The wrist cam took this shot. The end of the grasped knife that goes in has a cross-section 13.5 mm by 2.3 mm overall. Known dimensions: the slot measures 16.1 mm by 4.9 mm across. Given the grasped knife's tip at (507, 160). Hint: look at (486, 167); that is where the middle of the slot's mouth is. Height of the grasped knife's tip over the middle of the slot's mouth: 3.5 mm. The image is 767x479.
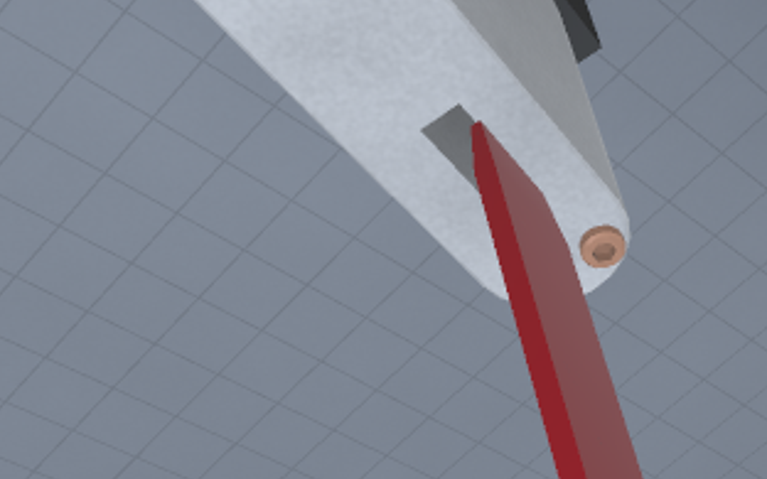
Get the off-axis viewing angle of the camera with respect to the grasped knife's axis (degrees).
38
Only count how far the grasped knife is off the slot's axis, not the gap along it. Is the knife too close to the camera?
Yes.
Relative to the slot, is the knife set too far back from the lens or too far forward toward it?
Too far forward toward the lens, 2.9 mm.
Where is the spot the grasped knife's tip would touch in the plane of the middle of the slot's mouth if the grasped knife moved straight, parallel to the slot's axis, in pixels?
(502, 139)
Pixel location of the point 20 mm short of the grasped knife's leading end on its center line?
(547, 292)
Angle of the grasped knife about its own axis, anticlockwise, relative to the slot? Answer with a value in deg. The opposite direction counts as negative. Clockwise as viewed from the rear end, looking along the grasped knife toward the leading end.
-1
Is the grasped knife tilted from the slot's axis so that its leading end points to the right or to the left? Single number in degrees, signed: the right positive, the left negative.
-1
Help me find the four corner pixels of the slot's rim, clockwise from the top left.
(419, 130), (459, 103), (548, 203), (511, 226)
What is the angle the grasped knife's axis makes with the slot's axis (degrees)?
1
